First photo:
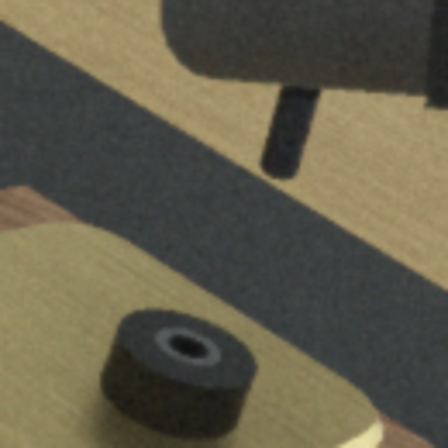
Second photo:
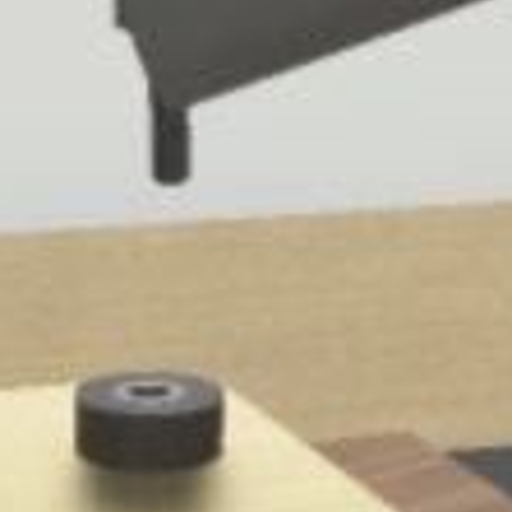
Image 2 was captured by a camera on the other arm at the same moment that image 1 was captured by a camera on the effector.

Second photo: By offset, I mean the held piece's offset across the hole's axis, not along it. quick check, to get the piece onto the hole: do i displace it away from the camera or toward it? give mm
toward the camera, 1.2 mm
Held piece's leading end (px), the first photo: (276, 174)
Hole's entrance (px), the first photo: (188, 347)
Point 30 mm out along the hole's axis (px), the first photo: (299, 45)
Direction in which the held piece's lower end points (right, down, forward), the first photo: [-0.27, 0.94, 0.22]
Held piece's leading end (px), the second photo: (171, 182)
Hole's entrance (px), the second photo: (149, 392)
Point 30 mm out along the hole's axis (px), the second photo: (151, 51)
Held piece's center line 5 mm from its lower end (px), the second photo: (169, 126)
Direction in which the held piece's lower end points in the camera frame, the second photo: [0.07, 0.94, 0.35]
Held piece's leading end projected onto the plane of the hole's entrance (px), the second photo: (169, 388)
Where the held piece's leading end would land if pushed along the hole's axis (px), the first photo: (208, 357)

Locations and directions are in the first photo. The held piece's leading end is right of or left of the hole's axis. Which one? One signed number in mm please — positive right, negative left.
+2.0
